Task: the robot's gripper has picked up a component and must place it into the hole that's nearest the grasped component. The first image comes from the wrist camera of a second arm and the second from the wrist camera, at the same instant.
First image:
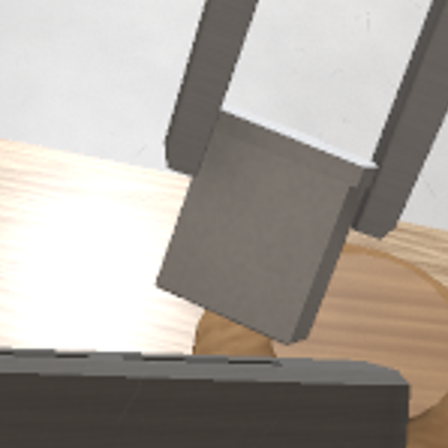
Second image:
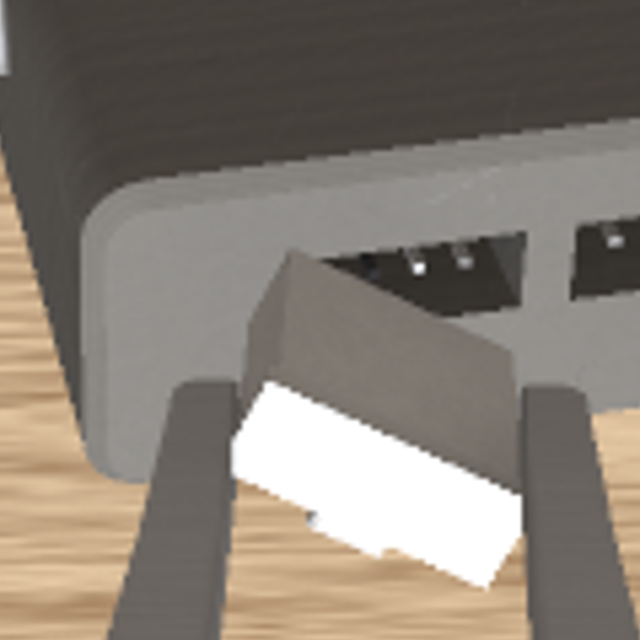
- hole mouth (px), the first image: (201, 360)
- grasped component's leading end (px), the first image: (230, 313)
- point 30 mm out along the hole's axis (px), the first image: (215, 48)
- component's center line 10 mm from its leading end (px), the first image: (265, 217)
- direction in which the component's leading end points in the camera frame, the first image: [-0.31, 0.88, 0.36]
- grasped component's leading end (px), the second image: (381, 333)
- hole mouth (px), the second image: (402, 286)
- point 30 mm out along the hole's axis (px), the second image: (549, 632)
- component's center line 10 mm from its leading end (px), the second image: (380, 414)
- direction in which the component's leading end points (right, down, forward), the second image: [-0.03, -0.41, 0.91]
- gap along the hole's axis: 4.7 mm
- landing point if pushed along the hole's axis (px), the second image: (361, 285)
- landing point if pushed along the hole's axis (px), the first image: (228, 361)

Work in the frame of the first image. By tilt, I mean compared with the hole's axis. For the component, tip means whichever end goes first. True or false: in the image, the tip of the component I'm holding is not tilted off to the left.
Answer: False

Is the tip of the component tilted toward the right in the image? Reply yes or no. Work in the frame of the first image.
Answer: no

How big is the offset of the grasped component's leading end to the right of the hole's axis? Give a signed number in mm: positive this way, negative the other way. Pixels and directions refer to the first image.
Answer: +2.7

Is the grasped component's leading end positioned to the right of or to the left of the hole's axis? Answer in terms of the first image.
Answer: right

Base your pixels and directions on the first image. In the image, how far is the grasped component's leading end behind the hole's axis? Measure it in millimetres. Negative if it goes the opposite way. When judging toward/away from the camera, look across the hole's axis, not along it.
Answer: -0.3

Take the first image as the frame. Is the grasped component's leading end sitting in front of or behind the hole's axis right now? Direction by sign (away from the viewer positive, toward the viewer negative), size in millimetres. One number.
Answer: -0.3

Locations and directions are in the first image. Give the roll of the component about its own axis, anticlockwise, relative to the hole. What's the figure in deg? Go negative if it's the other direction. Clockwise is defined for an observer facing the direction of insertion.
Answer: -26.7

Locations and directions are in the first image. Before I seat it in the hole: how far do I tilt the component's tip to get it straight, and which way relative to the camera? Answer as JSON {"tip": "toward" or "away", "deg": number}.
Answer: {"tip": "toward", "deg": 12.3}

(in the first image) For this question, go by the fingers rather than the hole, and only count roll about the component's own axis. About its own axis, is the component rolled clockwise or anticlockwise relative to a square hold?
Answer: clockwise

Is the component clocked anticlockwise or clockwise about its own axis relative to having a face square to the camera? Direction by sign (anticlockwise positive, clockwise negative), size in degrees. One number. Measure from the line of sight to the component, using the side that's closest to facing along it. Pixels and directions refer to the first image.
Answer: -18.4

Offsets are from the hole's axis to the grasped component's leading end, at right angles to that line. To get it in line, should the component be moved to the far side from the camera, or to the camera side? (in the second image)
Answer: To the far side from the camera, 1.4 mm.

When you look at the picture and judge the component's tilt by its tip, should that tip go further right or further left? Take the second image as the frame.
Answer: The tip should go further left.
